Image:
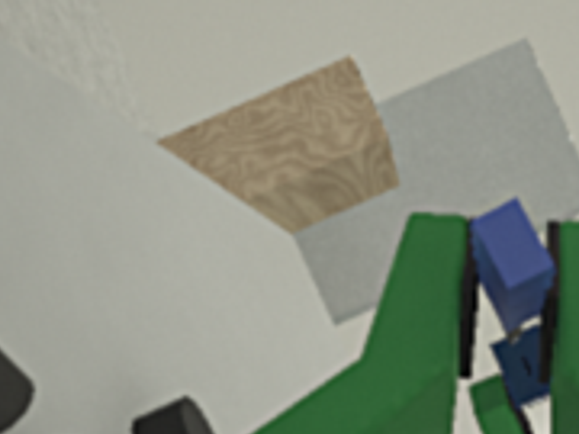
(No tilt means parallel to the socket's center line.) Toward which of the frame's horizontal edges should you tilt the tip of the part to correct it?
Toward the top edge

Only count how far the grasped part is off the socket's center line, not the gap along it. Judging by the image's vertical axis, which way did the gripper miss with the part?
Up

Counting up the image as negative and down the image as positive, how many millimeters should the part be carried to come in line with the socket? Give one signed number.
+3.8 mm

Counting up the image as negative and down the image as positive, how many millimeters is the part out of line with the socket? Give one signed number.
-3.8 mm

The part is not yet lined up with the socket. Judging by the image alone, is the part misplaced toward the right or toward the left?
Toward the left

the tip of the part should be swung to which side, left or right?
right
